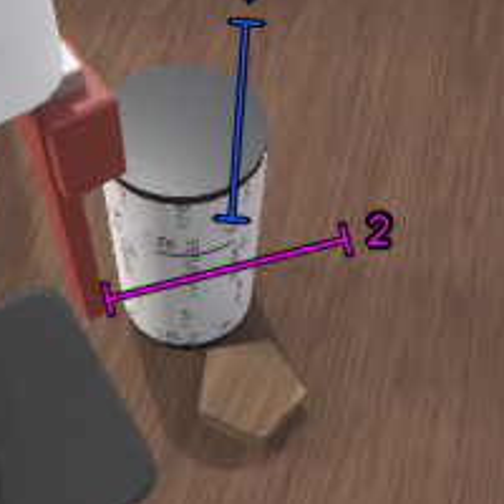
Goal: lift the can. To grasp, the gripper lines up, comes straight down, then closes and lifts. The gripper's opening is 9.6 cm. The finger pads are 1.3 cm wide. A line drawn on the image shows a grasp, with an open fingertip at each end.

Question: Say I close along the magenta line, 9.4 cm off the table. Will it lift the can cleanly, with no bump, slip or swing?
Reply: No
